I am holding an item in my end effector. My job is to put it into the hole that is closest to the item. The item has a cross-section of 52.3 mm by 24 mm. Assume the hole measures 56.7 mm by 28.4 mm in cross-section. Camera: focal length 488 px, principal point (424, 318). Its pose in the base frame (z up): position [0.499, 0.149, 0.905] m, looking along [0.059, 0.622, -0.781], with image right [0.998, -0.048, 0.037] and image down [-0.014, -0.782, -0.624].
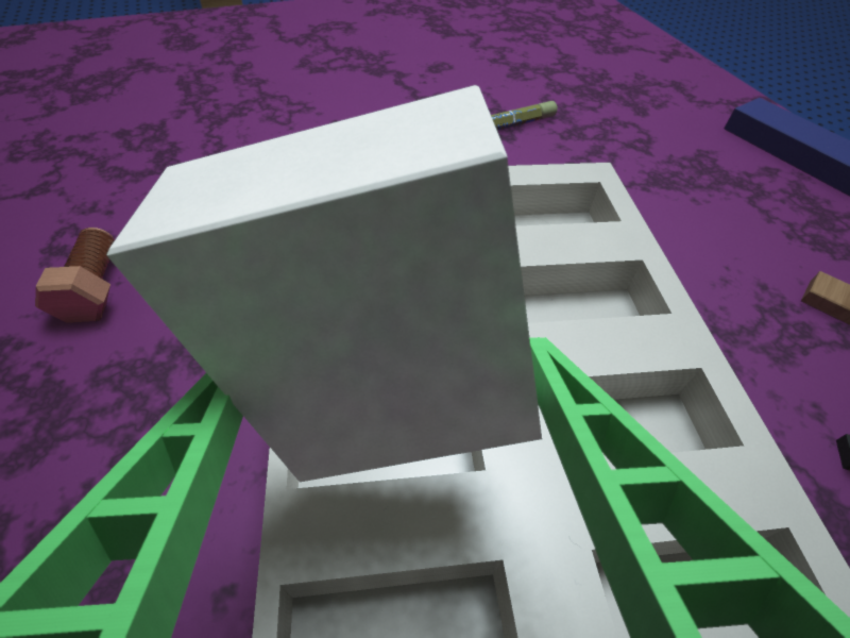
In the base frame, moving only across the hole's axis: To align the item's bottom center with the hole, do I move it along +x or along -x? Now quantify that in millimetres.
-x, 7.9 mm
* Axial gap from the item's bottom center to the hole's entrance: 36.6 mm
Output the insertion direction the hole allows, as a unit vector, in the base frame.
[0.00, 0.00, -1.00]
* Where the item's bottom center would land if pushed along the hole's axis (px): (412, 475)
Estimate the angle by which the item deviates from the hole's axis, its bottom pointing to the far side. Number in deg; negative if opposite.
-8
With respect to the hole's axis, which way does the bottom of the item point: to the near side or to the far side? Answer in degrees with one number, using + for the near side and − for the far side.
8
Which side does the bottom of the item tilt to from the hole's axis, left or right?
Right
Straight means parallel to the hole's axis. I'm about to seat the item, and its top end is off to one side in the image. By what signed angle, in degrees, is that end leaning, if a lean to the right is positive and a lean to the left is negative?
-15°
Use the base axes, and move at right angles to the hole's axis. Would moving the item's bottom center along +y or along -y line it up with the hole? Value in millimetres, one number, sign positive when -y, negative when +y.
-13.2
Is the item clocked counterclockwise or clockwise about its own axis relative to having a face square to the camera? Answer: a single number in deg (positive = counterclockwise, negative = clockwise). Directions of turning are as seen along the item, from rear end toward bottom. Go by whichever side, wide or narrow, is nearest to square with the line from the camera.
-16
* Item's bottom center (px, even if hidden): (415, 415)
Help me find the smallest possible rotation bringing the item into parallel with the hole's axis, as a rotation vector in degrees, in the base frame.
[8, 15, 0]
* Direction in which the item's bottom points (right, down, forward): [0.23, 0.70, 0.68]
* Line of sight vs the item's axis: 37 deg
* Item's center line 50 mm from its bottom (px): (339, 236)
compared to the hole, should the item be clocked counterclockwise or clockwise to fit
counterclockwise
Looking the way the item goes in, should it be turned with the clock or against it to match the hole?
Against it
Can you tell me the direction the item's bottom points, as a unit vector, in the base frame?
[0.26, -0.14, -0.96]
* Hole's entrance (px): (385, 433)
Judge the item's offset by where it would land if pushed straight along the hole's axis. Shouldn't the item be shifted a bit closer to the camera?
No
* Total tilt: 17 deg
